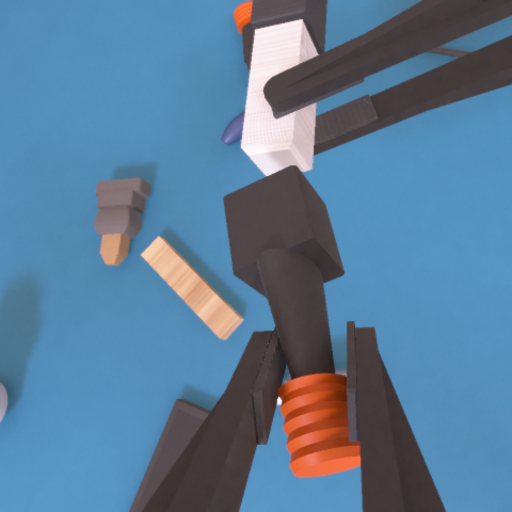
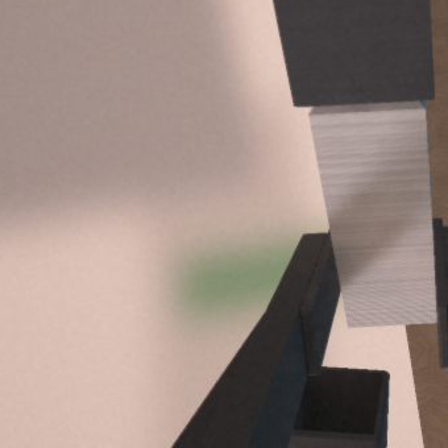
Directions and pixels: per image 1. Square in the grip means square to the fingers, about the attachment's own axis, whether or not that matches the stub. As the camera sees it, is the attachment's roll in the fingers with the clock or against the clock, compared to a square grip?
against the clock

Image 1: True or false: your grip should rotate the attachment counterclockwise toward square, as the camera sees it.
False

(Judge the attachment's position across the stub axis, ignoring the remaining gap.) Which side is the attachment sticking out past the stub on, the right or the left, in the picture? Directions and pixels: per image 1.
right

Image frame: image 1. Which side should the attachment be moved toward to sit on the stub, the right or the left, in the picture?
left

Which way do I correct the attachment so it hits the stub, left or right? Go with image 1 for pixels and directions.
left

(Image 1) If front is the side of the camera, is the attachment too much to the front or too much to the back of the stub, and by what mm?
Too much to the front, 17 mm.

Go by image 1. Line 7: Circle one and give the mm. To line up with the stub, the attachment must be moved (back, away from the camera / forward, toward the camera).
Back, away from the camera, 17 mm

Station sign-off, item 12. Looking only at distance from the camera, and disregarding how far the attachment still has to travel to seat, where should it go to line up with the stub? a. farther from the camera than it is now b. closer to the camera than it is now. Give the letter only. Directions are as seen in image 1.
a

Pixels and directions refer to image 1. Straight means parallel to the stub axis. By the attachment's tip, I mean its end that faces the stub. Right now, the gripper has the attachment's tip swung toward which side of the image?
Left

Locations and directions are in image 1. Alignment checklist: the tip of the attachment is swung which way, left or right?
left

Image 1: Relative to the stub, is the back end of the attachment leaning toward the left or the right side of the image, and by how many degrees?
Toward the right side, 13 degrees

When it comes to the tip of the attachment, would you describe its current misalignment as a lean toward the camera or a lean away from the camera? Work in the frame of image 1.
Away

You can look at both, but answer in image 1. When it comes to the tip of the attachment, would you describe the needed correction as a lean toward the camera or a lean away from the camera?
Toward

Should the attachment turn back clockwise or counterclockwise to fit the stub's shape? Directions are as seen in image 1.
clockwise

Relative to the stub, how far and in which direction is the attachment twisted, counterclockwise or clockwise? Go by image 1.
It's twisted 3° counterclockwise.

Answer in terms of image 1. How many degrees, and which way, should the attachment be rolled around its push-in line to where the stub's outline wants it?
3° clockwise.
